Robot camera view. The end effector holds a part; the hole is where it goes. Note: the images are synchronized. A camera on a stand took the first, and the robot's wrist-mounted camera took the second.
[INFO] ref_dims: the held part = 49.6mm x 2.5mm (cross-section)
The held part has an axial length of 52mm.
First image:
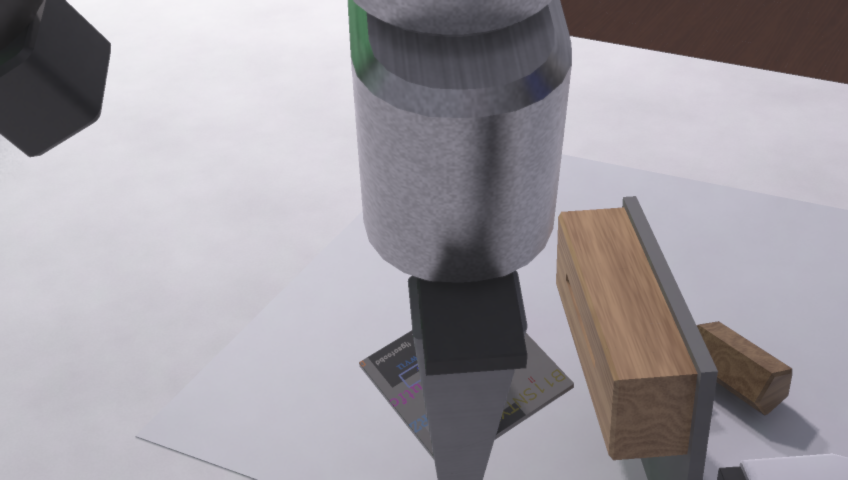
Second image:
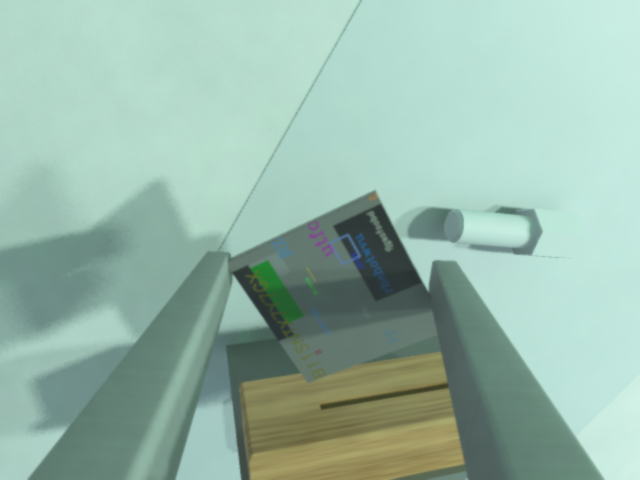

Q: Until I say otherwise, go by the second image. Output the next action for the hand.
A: Swing the part's back end 30° right, pivoting on its leading end. Roll it 16° counterclockwise, as seen from its back end. Move the part 6.7 mm right and 3.1 mm away from the camera. Then push it straight in.
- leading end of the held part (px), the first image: (527, 335)
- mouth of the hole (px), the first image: (579, 318)
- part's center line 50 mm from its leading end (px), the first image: (403, 413)
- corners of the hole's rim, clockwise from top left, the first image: (566, 272), (595, 361), (594, 369), (566, 280)
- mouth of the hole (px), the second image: (390, 394)
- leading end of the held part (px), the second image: (374, 356)
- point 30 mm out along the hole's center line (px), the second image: (399, 327)
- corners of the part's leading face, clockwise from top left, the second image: (308, 378), (446, 326), (447, 331), (307, 383)
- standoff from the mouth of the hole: 19.3 mm
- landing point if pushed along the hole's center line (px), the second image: (370, 397)
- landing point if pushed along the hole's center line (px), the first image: (583, 331)
